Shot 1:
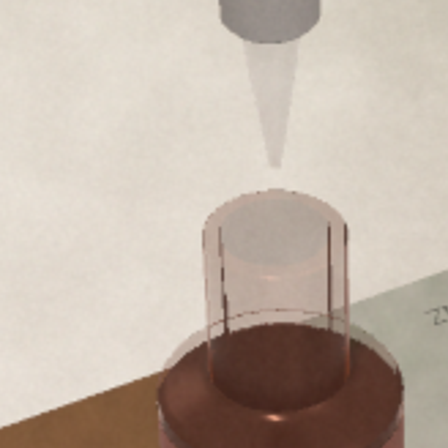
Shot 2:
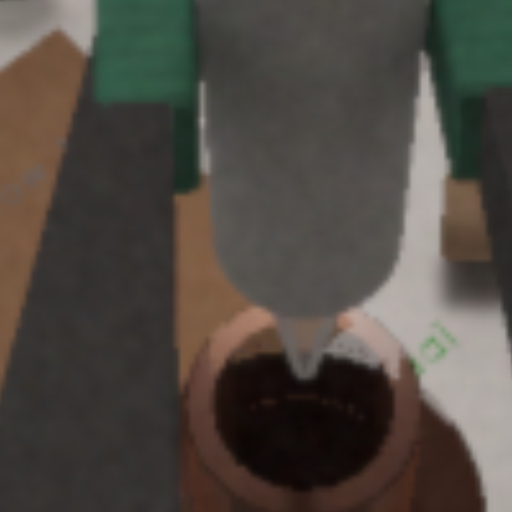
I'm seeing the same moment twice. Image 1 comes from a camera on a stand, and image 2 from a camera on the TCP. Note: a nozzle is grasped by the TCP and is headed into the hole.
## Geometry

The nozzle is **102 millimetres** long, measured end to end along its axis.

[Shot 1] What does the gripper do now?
It's lined up and straight, so guide it straight in.
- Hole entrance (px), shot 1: (275, 232)
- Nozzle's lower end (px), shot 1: (275, 164)
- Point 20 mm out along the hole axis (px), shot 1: (271, 127)
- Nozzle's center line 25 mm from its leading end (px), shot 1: (270, 28)
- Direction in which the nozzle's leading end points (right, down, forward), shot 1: [-0.02, 0.68, 0.73]
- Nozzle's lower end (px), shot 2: (304, 369)
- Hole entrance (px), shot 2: (303, 403)
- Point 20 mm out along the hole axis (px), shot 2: (305, 317)
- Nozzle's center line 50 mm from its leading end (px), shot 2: (309, 85)
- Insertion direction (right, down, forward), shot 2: [0.04, 0.53, 0.84]
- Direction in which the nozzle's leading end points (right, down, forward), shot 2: [0.04, 0.54, 0.84]
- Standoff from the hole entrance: 12.0 mm
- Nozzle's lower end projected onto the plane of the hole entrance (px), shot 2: (303, 417)
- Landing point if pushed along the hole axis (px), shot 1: (277, 226)
